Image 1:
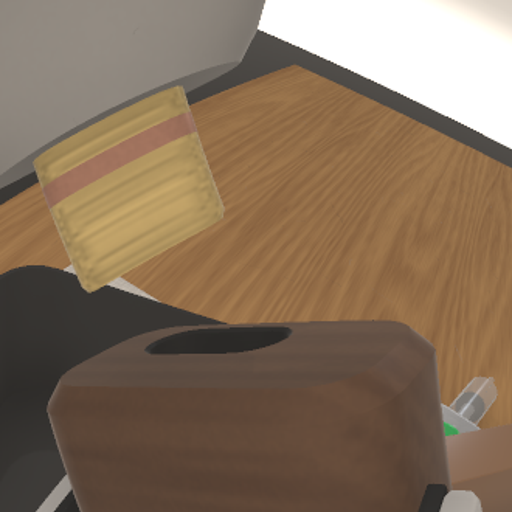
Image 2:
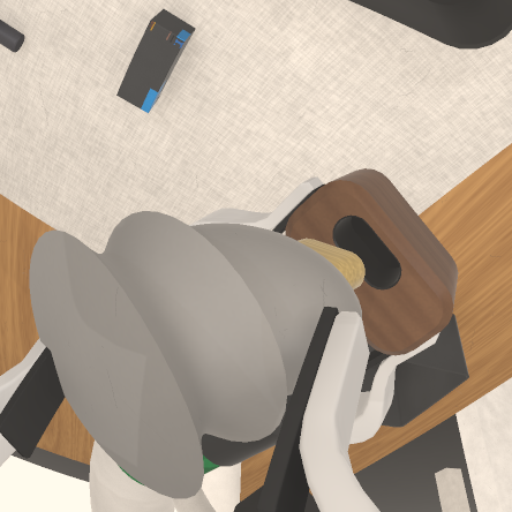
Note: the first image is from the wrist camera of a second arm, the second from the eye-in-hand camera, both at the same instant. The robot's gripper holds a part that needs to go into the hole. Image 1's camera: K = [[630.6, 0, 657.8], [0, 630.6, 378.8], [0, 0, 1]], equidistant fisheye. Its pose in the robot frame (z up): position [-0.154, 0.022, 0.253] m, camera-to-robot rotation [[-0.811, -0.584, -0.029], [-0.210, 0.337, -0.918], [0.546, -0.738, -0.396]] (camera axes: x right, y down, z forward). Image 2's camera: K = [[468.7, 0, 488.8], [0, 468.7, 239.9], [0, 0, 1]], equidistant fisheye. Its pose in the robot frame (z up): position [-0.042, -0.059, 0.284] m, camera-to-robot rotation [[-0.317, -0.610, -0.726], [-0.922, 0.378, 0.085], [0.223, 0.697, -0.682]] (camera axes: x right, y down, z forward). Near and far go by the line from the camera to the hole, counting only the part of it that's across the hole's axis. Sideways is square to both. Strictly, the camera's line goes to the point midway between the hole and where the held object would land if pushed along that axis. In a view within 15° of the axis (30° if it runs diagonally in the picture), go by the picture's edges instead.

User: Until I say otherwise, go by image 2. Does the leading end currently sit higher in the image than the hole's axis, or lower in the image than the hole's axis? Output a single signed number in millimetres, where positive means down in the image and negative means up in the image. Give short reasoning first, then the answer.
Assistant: Leading end at (330, 262), hole at (366, 253)
Gap along the axis ≈ 10.9 mm
Pushed straight in, it lands at (344, 248)
Its miss has a component of 4.8 px up in the image
Scale that way ≈ 4.11 px/mm
Offset = 4.8 / 4.11 = 1.2 mm
Answer: -1.2
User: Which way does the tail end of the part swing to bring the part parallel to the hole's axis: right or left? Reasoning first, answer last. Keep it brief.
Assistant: Leading end at (330, 262)
50 mm back along its center line: (135, 347)
If it were straight, that would be at (214, 385)
The difference has a component of 82.7 px left
At about 5.84 px/mm, that's 82.7 / 5.84 = 14.2 mm
Its tail end leans asin(14.2 / 50) = 16° that way, so its leading end points right
Answer: Right
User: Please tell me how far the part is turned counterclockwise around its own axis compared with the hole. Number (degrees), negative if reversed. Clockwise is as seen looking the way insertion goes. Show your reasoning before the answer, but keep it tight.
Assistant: Across its leading end, its midline runs from (328, 278) to (332, 245)
Matched to the hole, that would run from (320, 271) to (341, 252)
So it's rolled about 40° counterclockwise
Answer: 40
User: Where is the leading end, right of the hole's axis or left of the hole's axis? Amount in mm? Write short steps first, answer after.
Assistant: Leading end at (330, 262), hole at (366, 253)
Gap along the axis ≈ 10.9 mm
Pushed straight in, it lands at (344, 248)
Its miss has a component of 22.0 px left
Scale that way ≈ 4.05 px/mm
Offset = 22.0 / 4.05 = 5.4 mm
Answer: Left, 5.4 mm
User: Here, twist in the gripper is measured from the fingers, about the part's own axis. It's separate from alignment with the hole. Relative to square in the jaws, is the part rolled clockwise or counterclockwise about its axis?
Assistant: Clockwise
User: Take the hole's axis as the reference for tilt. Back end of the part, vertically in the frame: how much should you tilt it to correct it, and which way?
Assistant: 3°, down
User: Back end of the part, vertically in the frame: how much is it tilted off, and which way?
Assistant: 3°, up
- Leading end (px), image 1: (155, 253)
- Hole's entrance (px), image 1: (215, 339)
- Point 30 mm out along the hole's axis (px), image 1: (193, 70)
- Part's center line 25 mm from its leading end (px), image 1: (83, 41)
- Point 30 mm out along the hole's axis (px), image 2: (327, 301)
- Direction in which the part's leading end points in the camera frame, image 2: [0.27, -0.19, 0.94]
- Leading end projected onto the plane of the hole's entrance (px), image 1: (170, 350)
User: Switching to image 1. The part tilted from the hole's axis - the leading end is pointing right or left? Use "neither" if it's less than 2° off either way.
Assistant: Right
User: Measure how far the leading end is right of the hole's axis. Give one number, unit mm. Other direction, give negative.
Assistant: -5.6
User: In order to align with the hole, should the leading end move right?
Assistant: Yes
